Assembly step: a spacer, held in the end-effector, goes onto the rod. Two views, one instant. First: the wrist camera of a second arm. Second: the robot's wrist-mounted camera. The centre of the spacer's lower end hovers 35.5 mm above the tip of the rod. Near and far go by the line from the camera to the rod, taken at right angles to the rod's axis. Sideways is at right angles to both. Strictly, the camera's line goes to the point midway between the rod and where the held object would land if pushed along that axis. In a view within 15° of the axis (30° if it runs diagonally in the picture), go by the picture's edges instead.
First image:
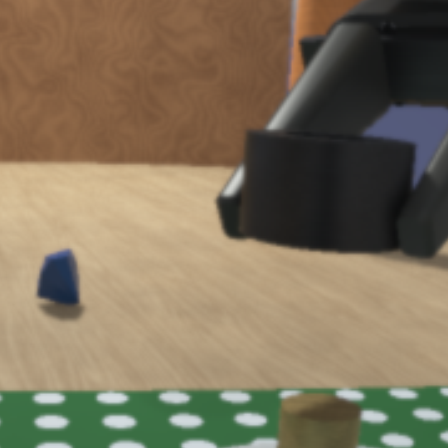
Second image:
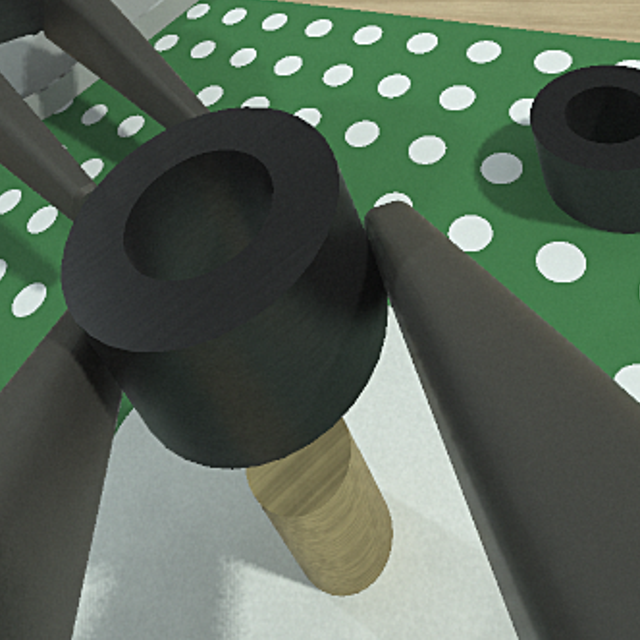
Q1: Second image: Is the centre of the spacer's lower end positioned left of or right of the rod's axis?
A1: right
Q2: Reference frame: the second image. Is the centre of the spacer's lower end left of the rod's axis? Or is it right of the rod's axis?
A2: right
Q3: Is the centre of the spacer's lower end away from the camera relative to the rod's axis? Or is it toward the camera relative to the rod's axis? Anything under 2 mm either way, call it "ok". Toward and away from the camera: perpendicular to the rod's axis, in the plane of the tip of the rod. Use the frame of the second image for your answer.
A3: toward
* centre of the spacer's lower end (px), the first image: x=323, y=236
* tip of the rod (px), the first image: x=321, y=406
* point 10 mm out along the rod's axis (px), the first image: x=326, y=362
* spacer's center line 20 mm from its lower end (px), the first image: x=330, y=141
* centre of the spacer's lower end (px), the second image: x=256, y=322
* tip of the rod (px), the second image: x=297, y=452
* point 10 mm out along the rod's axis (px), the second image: x=276, y=416
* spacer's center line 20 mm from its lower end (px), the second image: x=201, y=216
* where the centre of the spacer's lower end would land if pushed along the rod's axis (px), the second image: x=335, y=467
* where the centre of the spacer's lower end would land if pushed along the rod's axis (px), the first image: x=307, y=396
